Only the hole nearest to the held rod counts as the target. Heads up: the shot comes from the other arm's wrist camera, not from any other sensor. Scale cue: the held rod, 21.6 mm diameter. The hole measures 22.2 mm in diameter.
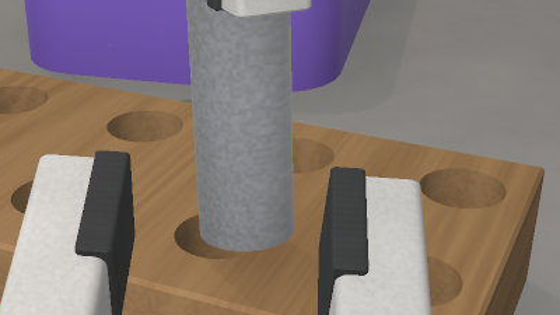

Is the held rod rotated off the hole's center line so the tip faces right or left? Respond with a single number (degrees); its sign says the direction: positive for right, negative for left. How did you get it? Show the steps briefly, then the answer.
Tip at [246, 230]
30 mm back along its center line: [242, 105]
If it were straight, that would be at [247, 109]
The difference has a component of 4.6 px left
At about 4.62 px/mm, that's 4.6 / 4.62 = 1.0 mm
Its rear end leans asin(1.0 / 30) = 2° that way, so its tip points right
Final answer: 2

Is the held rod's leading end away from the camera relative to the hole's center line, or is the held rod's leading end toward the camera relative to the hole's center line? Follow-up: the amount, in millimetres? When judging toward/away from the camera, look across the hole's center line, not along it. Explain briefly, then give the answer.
Tip at [246, 230], hole at [220, 234]
Gap along the axis ≈ 5.2 mm
Pushed straight in, it lands at [246, 249]
Its miss has a component of 15.0 px toward the camera
Scale that way ≈ 2.2 px/mm
Offset = 15.0 / 2.2 = 6.8 mm
Final answer: 6.8 mm toward

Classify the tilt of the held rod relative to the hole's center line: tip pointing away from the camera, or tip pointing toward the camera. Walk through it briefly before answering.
Tip at [246, 230]
30 mm back along its center line: [242, 105]
If it were straight, that would be at [247, 109]
The difference has a component of 4.7 px away from the camera
At about 1.87 px/mm, that's 4.7 / 1.87 = 2.5 mm
Its rear end leans asin(2.5 / 30) = 5° that way, so its tip points toward the camera
Final answer: toward

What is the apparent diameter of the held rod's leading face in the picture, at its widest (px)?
94

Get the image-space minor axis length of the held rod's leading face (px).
41

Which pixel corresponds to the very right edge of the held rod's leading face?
[293, 228]

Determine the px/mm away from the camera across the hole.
2.2

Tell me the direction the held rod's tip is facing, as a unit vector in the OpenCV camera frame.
[0.04, 0.90, 0.43]

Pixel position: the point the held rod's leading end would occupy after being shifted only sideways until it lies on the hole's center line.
[220, 215]
